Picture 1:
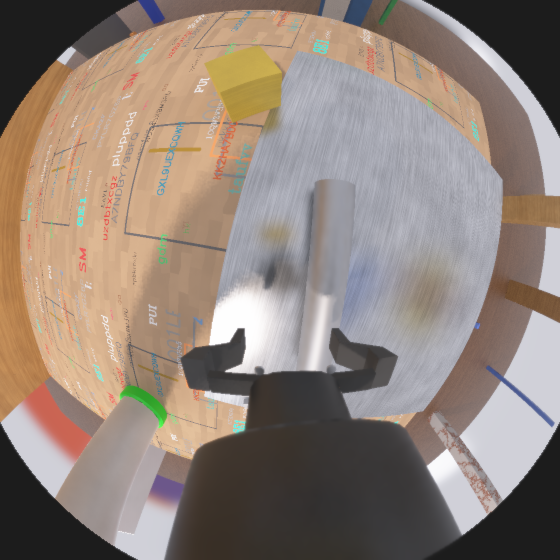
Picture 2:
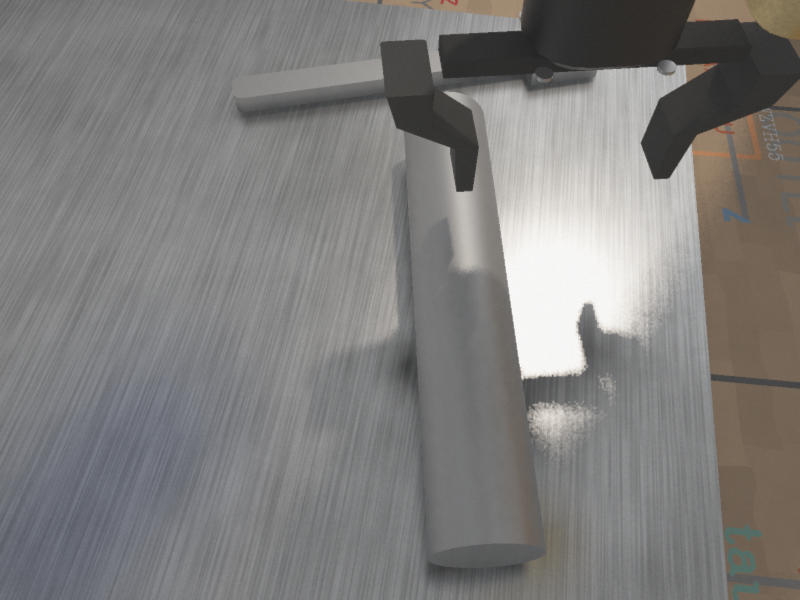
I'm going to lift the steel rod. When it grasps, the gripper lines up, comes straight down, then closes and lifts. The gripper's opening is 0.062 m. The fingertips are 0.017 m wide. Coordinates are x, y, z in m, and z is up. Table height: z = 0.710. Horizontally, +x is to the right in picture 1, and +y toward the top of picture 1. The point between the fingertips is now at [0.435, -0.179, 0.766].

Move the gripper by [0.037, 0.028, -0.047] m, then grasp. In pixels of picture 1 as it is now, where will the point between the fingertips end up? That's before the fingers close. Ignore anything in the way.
[325, 285]

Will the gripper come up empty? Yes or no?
No

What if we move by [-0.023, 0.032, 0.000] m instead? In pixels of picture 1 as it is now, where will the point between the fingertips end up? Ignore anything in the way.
[254, 297]
